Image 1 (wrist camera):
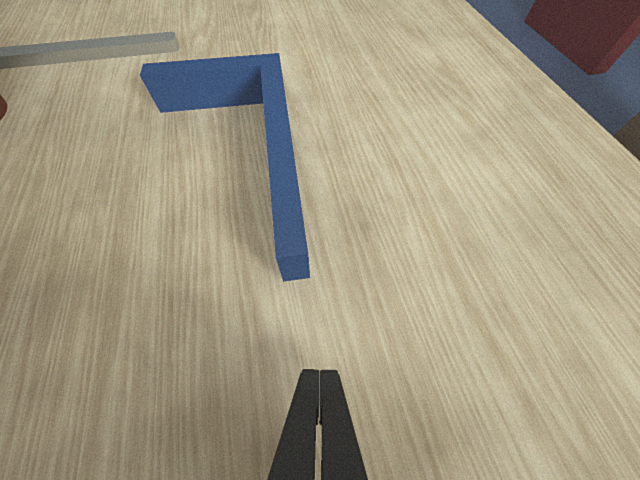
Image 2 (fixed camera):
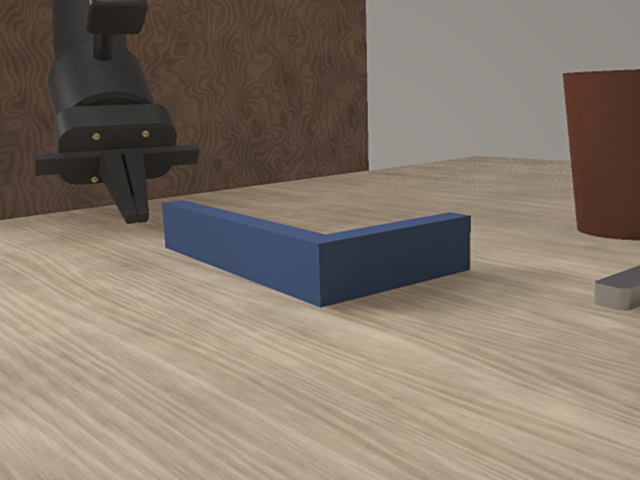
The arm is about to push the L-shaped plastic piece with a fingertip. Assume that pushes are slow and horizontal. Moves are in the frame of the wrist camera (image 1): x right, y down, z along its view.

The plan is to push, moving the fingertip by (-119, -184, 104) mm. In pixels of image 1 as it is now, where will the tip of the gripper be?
(166, 75)

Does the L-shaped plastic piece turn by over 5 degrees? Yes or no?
Yes
